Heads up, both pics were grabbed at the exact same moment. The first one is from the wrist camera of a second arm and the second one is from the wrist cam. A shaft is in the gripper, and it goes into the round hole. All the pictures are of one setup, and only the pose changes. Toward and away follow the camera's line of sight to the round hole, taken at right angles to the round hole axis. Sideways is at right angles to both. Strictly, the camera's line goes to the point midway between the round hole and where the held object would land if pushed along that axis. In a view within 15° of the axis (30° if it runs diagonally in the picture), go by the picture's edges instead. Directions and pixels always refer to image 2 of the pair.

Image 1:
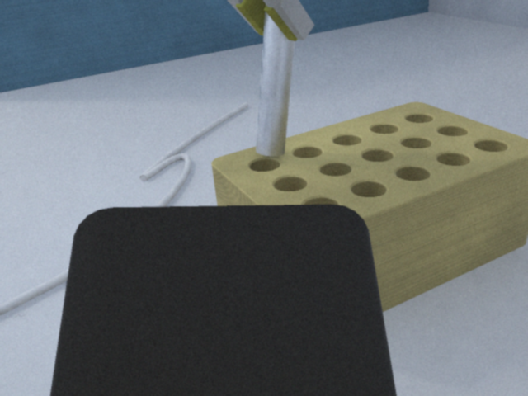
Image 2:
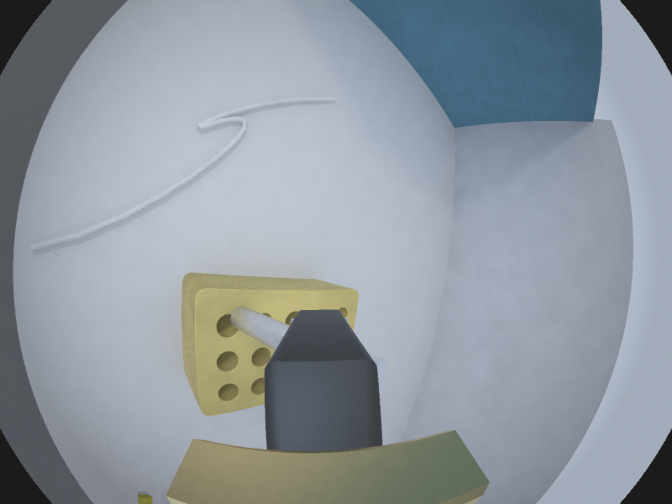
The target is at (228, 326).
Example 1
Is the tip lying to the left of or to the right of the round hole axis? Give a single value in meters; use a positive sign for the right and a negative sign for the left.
+0.0087

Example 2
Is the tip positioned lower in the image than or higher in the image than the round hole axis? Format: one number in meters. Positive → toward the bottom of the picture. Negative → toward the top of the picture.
-0.0056
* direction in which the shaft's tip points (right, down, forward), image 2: [-0.82, -0.09, 0.57]

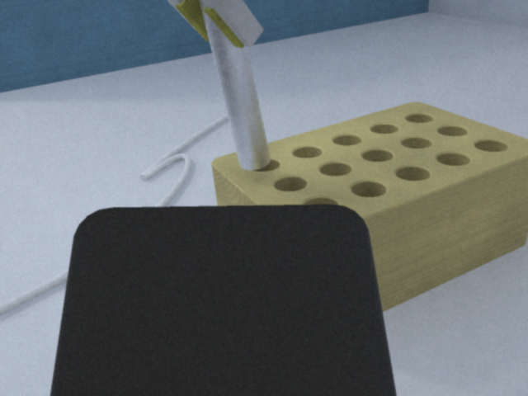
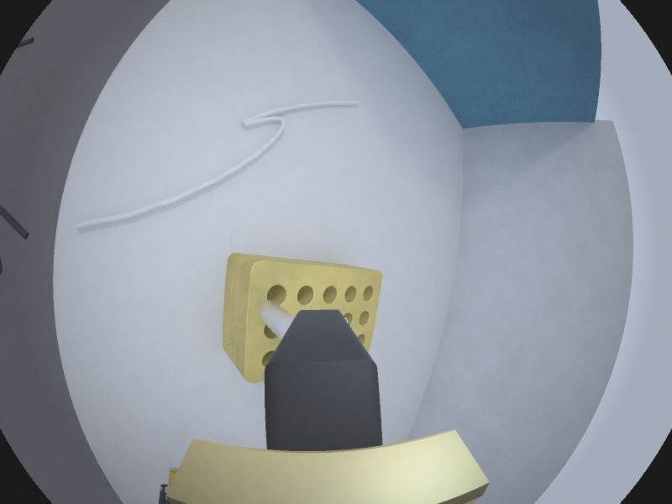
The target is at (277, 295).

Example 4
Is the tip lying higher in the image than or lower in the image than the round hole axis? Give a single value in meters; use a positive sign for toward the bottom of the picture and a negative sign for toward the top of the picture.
+0.0125

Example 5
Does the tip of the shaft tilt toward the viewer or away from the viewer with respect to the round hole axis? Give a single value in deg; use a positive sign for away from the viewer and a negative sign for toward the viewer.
+6

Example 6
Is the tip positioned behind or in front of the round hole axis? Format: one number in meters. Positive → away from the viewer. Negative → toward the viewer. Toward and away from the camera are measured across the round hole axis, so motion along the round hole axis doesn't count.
-0.0044
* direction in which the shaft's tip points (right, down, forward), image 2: [-0.57, -0.10, 0.81]

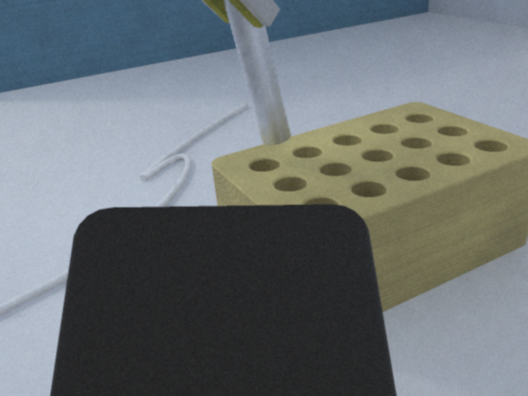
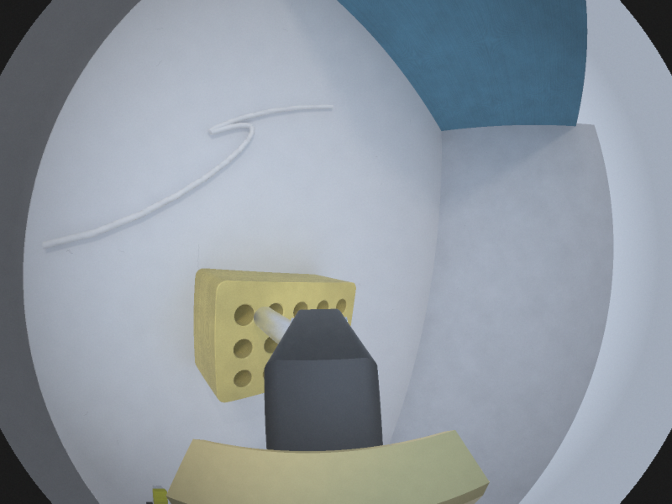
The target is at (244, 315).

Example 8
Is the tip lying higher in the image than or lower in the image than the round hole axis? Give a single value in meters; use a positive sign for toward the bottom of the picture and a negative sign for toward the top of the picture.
-0.0062

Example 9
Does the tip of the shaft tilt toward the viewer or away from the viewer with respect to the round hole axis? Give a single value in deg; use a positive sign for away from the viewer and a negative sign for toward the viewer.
+9

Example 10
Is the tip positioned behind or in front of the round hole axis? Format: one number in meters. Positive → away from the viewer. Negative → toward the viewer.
+0.0068
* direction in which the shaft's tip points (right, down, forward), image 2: [-0.63, -0.04, 0.78]
